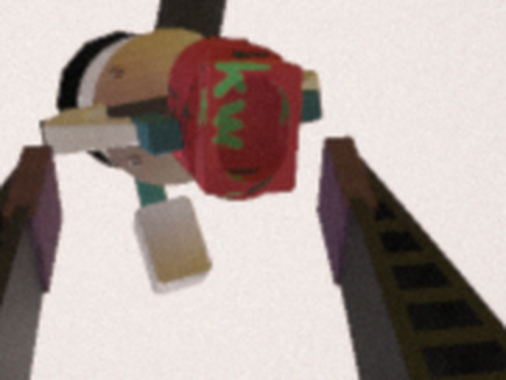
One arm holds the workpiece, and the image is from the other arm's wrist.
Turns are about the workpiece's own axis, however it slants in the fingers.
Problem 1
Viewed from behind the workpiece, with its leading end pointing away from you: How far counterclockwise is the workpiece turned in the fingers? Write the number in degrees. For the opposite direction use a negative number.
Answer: 11
